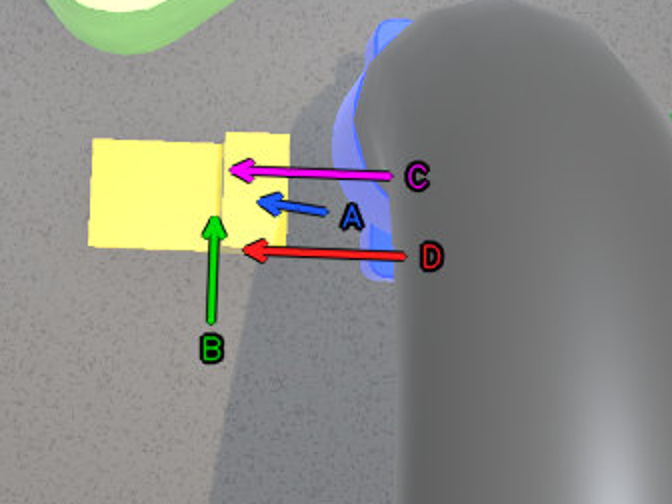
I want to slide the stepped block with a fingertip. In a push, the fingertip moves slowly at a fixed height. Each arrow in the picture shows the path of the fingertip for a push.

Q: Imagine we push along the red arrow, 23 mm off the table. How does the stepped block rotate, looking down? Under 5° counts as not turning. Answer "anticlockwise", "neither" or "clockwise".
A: clockwise

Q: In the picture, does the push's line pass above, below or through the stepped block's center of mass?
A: Below it

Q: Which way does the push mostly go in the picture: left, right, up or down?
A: left

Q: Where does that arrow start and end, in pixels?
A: From (402, 256) to (247, 250)
